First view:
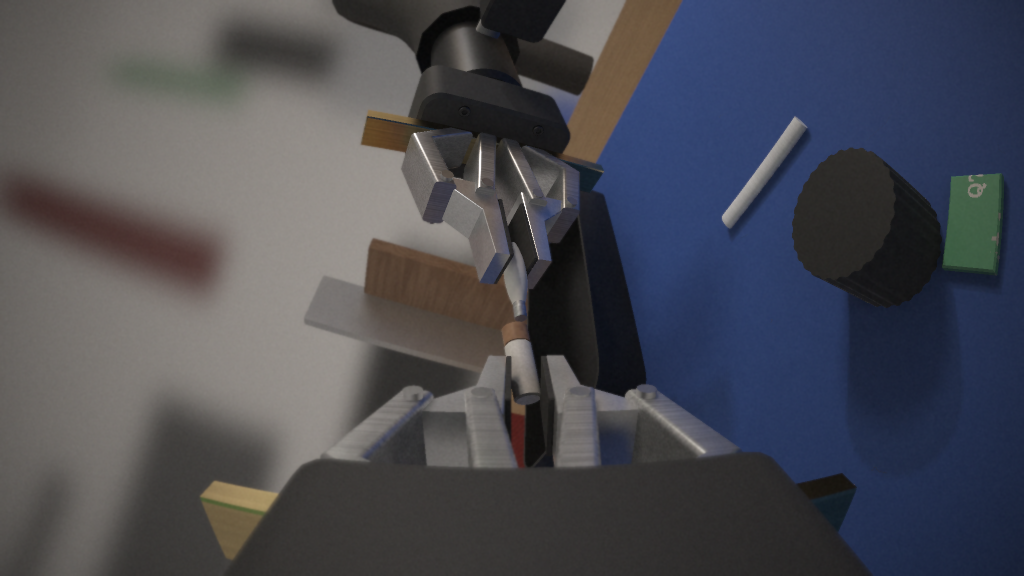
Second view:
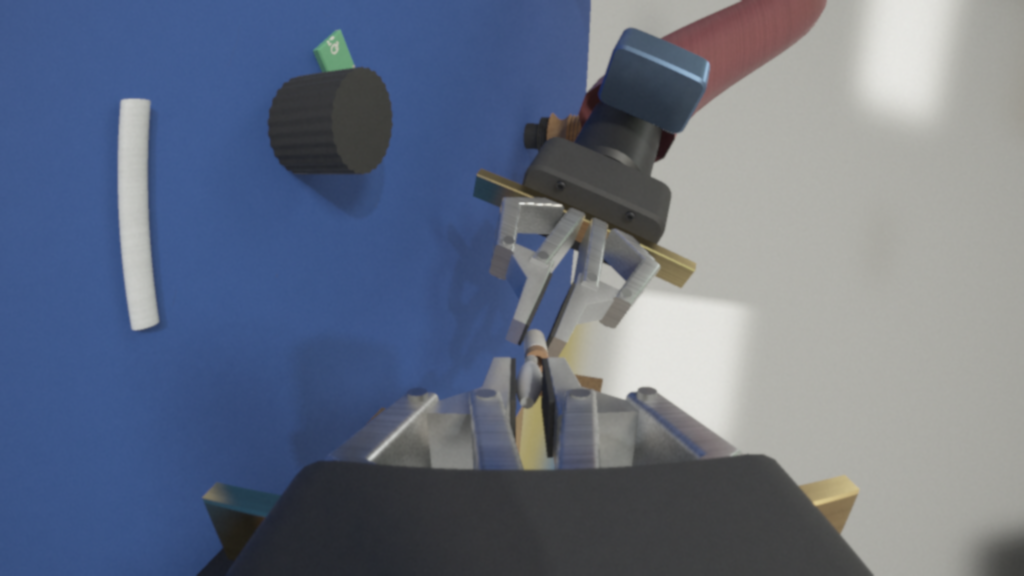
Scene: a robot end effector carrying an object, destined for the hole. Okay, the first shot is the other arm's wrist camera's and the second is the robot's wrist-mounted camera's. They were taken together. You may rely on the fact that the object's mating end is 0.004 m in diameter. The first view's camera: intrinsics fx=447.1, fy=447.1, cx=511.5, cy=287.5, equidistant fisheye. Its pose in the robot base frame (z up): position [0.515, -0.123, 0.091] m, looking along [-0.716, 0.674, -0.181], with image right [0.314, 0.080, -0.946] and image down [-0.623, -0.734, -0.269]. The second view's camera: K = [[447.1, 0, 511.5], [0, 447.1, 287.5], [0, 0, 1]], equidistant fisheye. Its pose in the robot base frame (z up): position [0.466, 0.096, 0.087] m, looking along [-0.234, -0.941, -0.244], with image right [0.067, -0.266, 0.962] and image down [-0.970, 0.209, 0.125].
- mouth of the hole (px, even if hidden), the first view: [514, 328]
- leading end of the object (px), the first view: [520, 318]
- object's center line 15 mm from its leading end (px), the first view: [516, 280]
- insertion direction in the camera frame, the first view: [0.16, 0.80, -0.58]
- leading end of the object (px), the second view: [531, 360]
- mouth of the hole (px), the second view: [537, 361]
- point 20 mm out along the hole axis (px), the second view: [540, 386]
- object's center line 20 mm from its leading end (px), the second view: [528, 385]
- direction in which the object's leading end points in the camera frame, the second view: [0.07, -0.20, 0.98]
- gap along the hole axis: 3 mm
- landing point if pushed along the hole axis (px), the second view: [530, 357]
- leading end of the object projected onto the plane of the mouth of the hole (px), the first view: [522, 326]

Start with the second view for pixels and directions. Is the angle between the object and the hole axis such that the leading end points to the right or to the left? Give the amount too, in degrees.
4° right

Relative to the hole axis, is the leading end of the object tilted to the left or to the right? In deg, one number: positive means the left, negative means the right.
-4

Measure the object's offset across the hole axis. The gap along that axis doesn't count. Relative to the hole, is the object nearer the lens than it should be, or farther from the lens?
Nearer

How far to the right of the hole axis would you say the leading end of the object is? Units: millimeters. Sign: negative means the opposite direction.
-2
